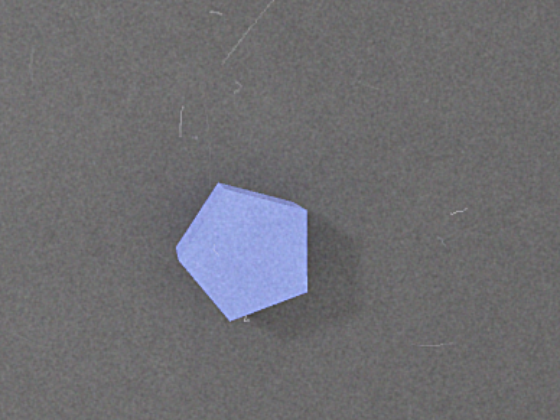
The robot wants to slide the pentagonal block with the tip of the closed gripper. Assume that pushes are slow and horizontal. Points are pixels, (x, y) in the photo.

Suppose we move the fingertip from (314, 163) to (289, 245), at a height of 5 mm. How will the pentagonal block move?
It slides, and turns clockwise by about 30° (seen from above).
